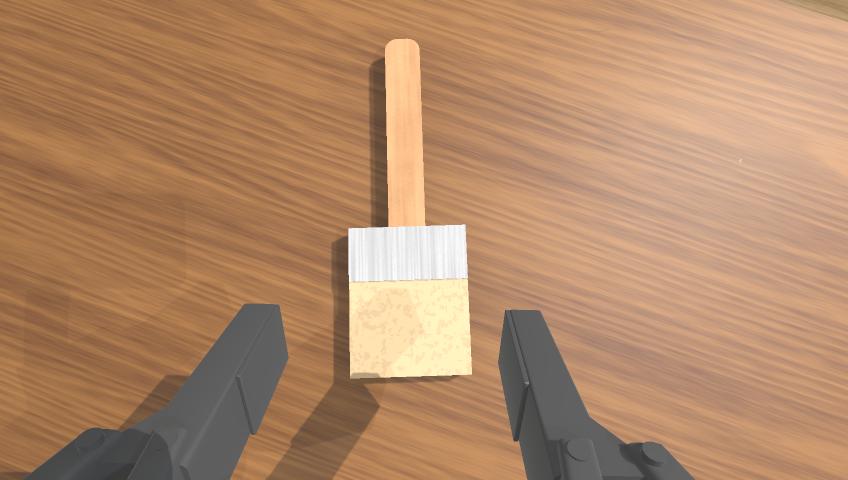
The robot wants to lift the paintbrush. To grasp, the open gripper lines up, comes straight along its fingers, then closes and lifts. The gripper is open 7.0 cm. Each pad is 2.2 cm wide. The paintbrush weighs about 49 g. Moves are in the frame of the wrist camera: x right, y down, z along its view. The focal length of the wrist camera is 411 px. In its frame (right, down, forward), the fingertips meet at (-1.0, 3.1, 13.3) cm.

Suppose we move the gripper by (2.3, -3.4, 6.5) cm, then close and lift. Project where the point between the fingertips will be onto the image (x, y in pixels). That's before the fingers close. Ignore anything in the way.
(450, 233)

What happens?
A finger hits the paintbrush on the way in.

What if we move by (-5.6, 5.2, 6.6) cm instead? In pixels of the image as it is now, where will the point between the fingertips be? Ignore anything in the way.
(287, 410)

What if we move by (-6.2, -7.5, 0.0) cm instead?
(199, 103)

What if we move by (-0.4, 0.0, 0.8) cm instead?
(383, 329)
